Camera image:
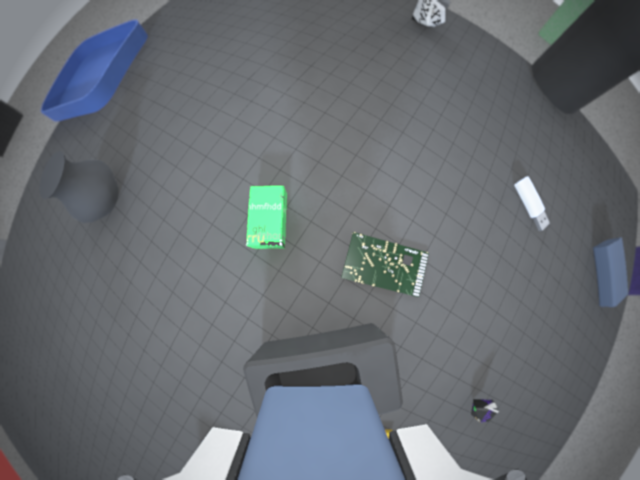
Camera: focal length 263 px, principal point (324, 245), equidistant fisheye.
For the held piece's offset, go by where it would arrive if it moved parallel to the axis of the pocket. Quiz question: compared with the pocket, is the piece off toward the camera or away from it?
Toward it
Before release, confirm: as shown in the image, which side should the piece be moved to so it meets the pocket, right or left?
Left
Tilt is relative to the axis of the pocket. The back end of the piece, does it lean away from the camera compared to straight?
Yes
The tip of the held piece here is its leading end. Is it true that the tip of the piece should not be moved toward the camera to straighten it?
Yes
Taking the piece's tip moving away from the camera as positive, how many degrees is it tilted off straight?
-6°
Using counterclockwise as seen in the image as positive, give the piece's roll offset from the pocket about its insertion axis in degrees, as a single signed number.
-10
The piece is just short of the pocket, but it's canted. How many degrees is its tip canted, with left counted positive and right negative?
+2°
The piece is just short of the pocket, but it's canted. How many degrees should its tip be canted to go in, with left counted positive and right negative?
-2°
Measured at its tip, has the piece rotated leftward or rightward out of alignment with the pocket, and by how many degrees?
Leftward, 2°
